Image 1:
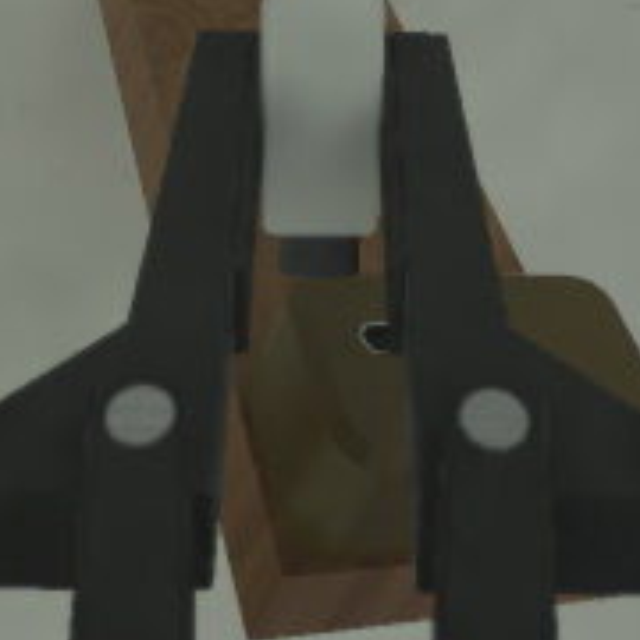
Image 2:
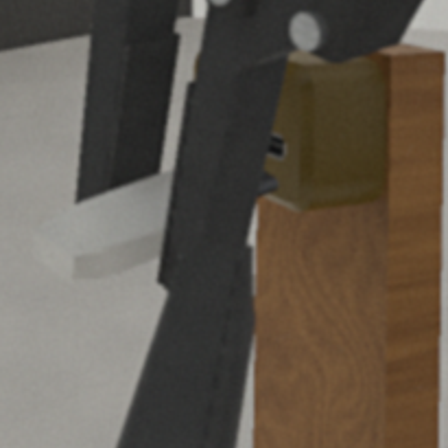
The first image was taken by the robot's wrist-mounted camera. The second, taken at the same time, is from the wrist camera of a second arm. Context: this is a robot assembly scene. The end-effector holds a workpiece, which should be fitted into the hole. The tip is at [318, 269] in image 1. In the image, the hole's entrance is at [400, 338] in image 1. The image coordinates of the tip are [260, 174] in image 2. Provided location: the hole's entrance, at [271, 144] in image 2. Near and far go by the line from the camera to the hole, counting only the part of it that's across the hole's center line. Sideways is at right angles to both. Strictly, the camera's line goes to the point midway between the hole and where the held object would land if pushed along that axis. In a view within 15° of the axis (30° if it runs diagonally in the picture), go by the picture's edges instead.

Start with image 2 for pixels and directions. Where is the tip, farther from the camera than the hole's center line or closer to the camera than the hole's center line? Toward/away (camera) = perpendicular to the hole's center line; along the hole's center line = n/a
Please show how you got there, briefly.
Image 2: tip at [260, 174], hole at [271, 144]
Image 1: tip at [318, 269], hole at [400, 338]
Let g be the gap along the axis, d the offset away from image 2's camera, and s the offset downward in image 2
s ≈ 4.5 mm
In image 2 it looks 2.1 mm out along the axis: 0.89 g + 0.45 d = 2.1
In image 1 it looks -10.5 mm across the axis (right is positive): 0.55 d - 0.83 s = -10.5
Solving: g = 8.6 mm, d = -12.3 mm
Answer: closer

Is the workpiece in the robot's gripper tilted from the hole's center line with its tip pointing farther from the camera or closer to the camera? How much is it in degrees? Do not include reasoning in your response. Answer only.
farther, 17°

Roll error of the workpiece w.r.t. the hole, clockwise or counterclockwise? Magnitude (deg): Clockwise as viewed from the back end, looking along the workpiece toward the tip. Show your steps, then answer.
Across its tip, its midline runs from [258, 181] to [261, 167]
Matched to the hole, that would run from [260, 182] to [259, 166]
So it's rolled about 19° clockwise
Answer: clockwise, 19°

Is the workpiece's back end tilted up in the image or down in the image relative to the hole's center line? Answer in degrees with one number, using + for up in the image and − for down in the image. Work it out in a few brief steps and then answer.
Tip at [260, 174]
30 mm back along its center line: [106, 234]
If it were straight, that would be at [69, 195]
The difference has a component of 41.6 px down in the image
At about 7.38 px/mm, that's 41.6 / 7.38 = 5.6 mm
Its back end leans asin(5.6 / 30) = 11° that way, so its tip points up in the image
Answer: -11

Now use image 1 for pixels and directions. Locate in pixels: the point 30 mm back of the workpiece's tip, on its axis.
[323, 29]

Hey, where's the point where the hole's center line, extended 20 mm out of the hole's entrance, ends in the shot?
[474, 205]

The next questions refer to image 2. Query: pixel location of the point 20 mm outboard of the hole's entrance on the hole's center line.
[157, 155]

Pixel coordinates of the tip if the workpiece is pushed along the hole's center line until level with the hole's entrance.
[308, 169]

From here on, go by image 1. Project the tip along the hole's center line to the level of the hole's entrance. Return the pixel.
[289, 325]

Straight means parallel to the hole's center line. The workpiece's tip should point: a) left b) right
a
